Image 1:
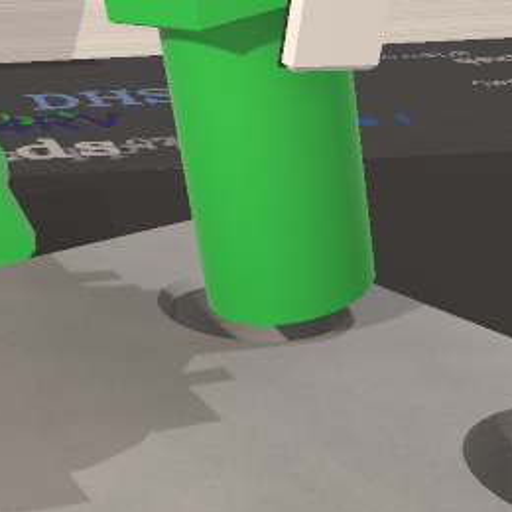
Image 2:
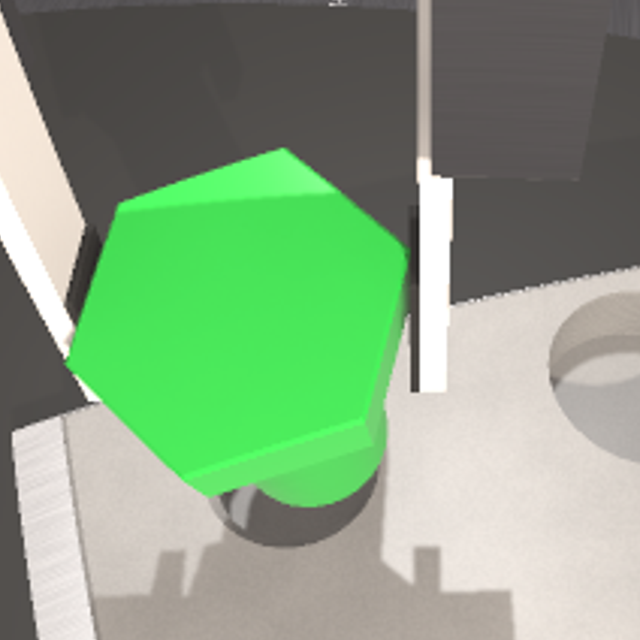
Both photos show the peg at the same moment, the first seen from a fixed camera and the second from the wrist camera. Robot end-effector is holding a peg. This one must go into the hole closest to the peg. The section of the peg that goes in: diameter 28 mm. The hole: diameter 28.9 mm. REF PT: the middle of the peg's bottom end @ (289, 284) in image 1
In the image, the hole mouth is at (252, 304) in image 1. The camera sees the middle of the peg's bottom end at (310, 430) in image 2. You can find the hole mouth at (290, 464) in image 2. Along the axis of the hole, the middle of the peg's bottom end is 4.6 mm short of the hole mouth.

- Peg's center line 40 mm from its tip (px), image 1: (256, 58)
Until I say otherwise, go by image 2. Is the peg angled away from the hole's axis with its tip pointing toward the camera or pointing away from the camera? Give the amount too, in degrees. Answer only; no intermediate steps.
Away, 13.8°
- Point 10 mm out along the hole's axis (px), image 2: (282, 439)
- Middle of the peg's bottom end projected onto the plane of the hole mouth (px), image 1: (286, 309)
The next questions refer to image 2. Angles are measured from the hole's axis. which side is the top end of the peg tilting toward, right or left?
left
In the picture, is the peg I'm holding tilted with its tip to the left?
No
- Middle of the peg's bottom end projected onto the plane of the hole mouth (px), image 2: (313, 442)
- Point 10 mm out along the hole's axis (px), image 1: (257, 249)
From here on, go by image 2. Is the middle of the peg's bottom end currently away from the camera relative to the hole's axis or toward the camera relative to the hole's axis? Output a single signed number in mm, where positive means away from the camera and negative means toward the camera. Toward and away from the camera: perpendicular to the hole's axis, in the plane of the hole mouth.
3.2
